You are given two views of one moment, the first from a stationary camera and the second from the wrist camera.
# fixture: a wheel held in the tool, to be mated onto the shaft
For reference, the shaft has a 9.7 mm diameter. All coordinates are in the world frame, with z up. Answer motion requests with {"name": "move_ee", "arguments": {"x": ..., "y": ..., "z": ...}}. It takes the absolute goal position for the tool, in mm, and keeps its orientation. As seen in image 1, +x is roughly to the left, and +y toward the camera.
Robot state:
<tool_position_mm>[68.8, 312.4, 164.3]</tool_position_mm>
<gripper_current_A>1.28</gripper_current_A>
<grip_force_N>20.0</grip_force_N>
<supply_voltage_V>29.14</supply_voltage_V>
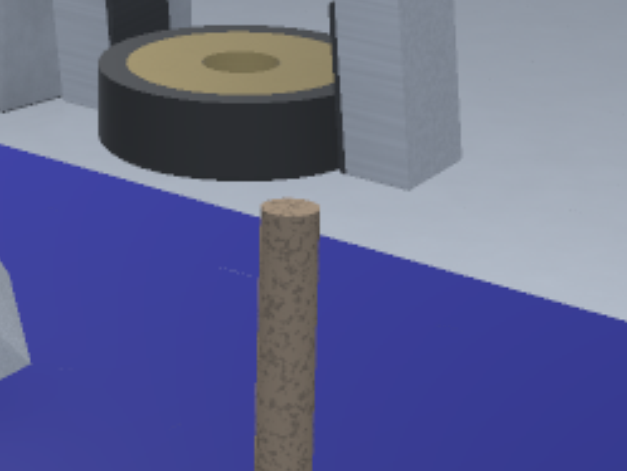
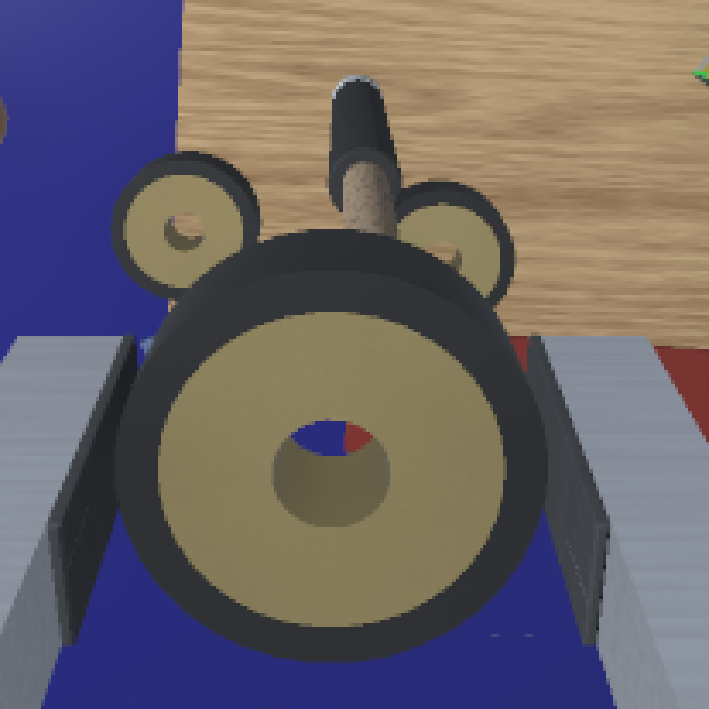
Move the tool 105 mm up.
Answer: {"name": "move_ee", "arguments": {"x": 68.8, "y": 312.4, "z": 269.3}}
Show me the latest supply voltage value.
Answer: 29.14 V
